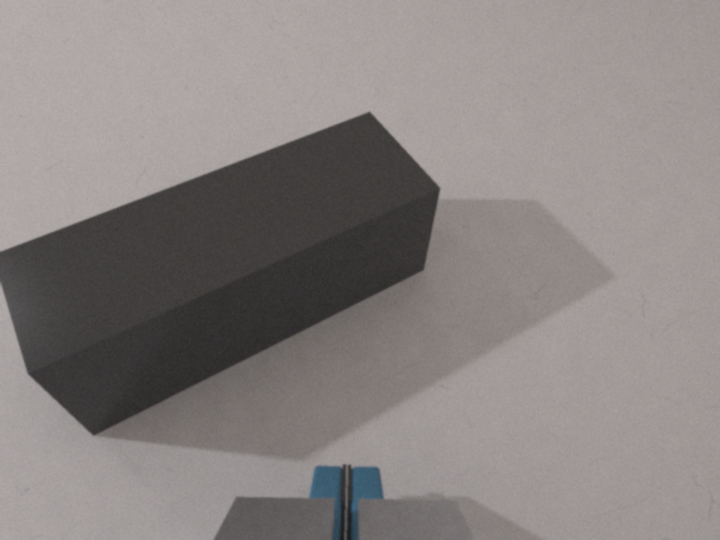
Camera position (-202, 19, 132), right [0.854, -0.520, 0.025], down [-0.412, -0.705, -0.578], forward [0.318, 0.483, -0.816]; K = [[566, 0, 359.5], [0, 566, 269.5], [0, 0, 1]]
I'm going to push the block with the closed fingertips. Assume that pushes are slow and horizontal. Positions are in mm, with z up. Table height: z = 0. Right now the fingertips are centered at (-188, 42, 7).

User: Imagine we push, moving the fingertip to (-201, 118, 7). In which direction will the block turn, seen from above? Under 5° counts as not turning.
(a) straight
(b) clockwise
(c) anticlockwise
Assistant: b

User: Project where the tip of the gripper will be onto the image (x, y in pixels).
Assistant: (157, 279)

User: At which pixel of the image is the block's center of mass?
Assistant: (240, 263)

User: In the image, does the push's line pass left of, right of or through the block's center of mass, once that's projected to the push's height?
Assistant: Left of it
